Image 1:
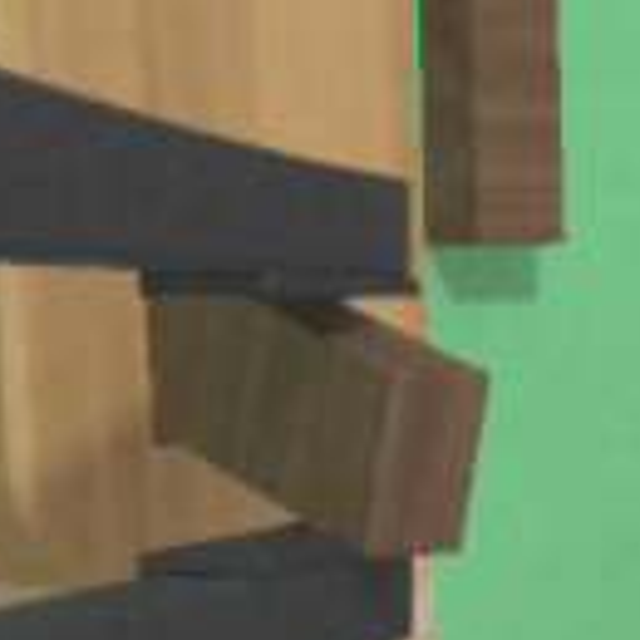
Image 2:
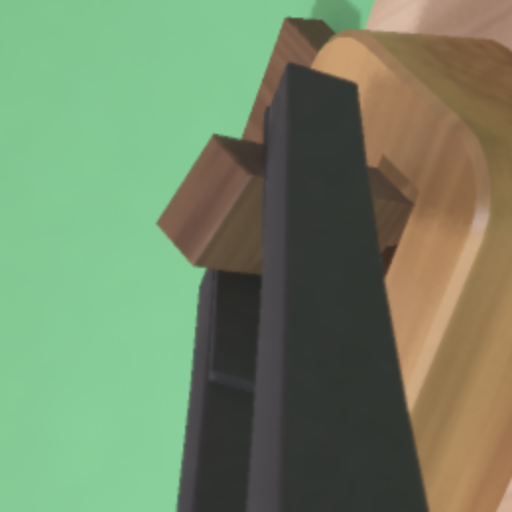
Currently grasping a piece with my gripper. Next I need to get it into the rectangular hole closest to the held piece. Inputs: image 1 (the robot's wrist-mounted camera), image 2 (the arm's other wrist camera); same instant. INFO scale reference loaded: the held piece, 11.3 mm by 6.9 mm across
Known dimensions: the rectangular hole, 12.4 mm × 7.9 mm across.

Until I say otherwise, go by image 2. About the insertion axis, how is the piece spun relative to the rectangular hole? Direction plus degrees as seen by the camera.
CW 4°
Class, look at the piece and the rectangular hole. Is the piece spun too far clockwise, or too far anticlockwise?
clockwise
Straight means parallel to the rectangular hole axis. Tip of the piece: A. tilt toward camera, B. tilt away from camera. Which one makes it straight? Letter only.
A
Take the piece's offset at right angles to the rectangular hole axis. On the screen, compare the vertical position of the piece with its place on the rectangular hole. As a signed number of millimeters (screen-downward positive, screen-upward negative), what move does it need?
-1 mm
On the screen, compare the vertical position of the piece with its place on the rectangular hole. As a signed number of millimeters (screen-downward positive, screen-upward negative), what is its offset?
+1 mm
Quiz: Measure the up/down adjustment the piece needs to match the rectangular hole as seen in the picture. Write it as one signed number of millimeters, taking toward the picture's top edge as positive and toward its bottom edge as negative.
+1 mm
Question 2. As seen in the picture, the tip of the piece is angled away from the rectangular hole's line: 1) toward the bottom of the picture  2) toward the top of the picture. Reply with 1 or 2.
1
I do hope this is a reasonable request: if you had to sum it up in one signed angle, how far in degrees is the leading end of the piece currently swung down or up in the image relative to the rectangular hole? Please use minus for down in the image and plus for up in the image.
-6°
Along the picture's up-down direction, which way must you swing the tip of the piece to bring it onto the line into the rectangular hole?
Upward
